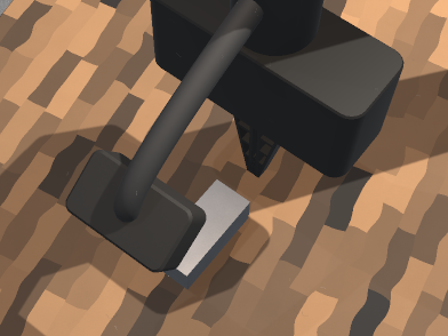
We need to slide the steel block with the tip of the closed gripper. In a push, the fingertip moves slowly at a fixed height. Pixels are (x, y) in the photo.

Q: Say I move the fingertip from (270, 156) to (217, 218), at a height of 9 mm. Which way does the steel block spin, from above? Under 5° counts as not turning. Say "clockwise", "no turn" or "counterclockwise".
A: no turn
